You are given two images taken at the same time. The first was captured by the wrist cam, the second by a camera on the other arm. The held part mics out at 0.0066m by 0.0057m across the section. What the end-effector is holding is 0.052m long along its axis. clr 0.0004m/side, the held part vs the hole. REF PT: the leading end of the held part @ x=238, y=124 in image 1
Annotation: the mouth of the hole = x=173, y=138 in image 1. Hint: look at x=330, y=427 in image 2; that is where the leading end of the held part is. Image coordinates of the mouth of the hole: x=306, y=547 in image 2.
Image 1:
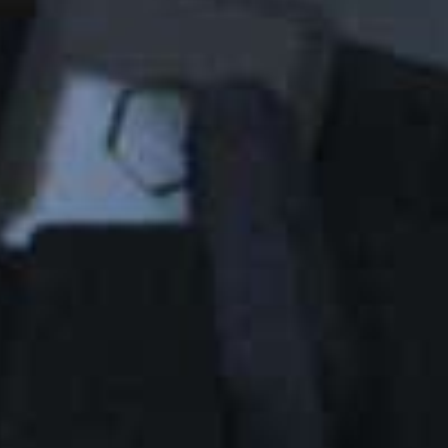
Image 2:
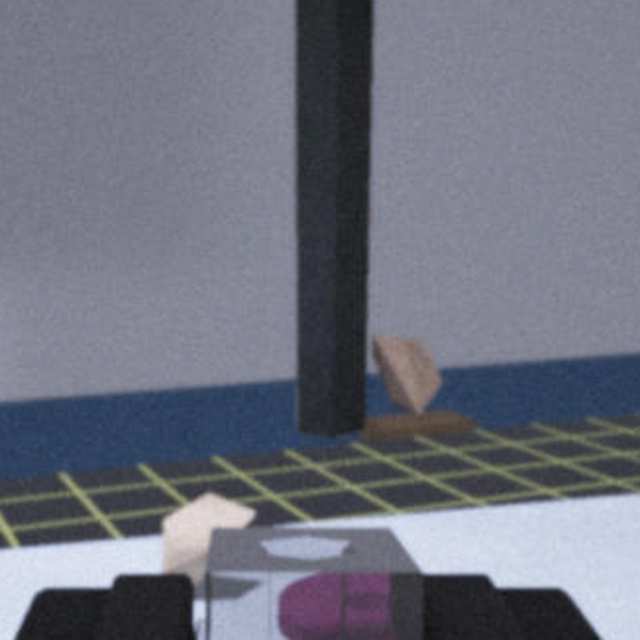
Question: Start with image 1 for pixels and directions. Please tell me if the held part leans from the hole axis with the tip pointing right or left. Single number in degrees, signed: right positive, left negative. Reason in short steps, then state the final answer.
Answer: Tip at x=238, y=124
30 mm back along its center line: x=270, y=330
If it were straight, that would be at x=333, y=152
The difference has a component of 59.5 px left
At about 22.51 px/mm, that's 59.5 / 22.51 = 2.6 mm
Its rear end leans asin(2.6 / 30) = 5° that way, so its tip points right
Final answer: 5
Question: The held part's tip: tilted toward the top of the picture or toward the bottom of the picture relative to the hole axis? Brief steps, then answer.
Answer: Tip at x=238, y=124
30 mm back along its center line: x=270, y=330
If it were straight, that would be at x=333, y=152
The difference has a component of 180.2 px toward the bottom of the picture
At about 23.22 px/mm, that's 180.2 / 23.22 = 7.8 mm
Its rear end leans asin(7.8 / 30) = 15° that way, so its tip points toward the top of the picture
Final answer: up
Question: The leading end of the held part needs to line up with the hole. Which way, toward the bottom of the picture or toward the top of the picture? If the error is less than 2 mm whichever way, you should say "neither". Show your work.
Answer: Tip at x=238, y=124, hole at x=173, y=138
Gap along the axis ≈ 10.1 mm
Pushed straight in, it lands at x=214, y=118
Its miss has a component of 20.5 px toward the top of the picture
Scale that way ≈ 16.78 px/mm
Offset = 20.5 / 16.78 = 1.2 mm
Final answer: neither
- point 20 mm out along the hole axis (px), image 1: x=216, y=156
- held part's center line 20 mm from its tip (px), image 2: x=332, y=194
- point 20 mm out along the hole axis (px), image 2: x=307, y=312
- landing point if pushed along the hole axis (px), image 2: x=329, y=542
